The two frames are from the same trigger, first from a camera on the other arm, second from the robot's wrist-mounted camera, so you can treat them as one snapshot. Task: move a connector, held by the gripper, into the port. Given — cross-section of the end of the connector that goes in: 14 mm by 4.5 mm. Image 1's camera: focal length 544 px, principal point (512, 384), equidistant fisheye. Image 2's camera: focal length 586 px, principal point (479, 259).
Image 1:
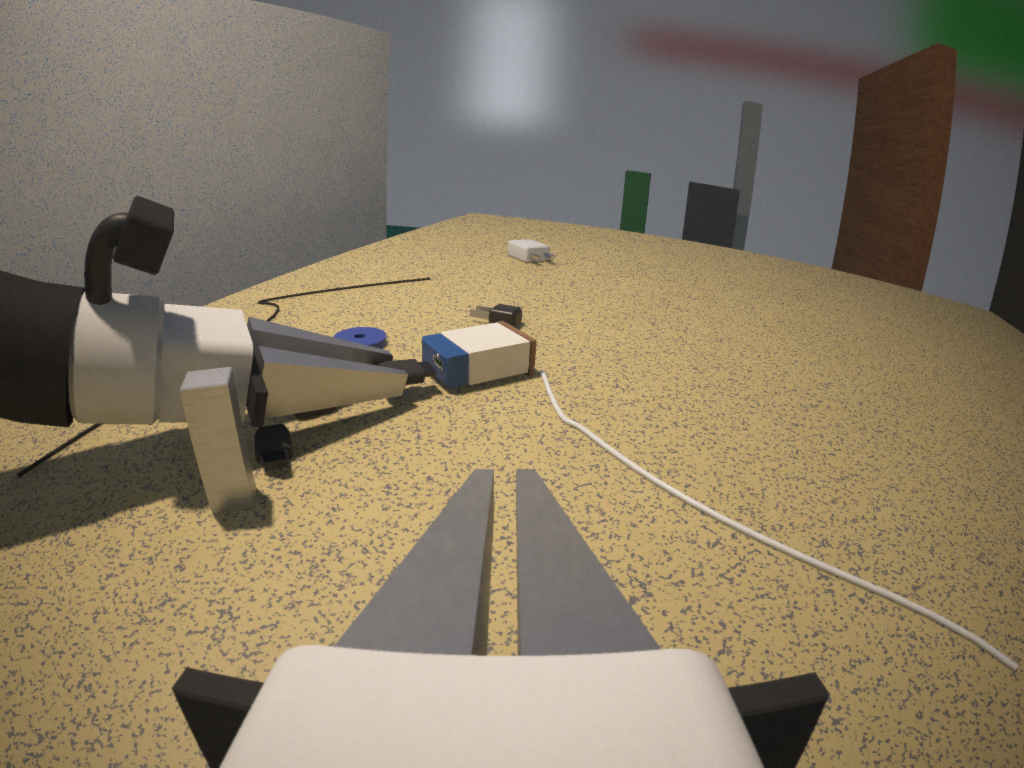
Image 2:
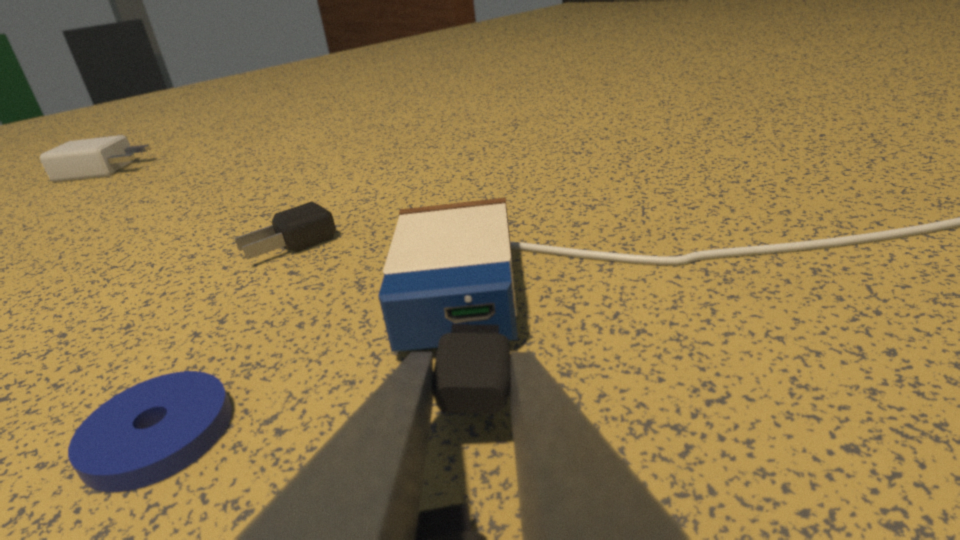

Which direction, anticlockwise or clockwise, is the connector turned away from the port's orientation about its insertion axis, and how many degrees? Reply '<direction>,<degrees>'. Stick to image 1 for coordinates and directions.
clockwise,7
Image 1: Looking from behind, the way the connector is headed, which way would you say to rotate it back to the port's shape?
Counterclockwise.
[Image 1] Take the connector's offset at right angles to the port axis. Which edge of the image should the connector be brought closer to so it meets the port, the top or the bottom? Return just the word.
top
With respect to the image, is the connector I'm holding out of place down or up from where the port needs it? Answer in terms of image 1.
down
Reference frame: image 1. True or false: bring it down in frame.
False
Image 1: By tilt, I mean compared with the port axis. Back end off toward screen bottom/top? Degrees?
Toward screen top, 5°
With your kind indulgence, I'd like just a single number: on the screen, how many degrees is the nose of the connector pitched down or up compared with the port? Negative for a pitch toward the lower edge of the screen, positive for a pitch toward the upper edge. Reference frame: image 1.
-5°
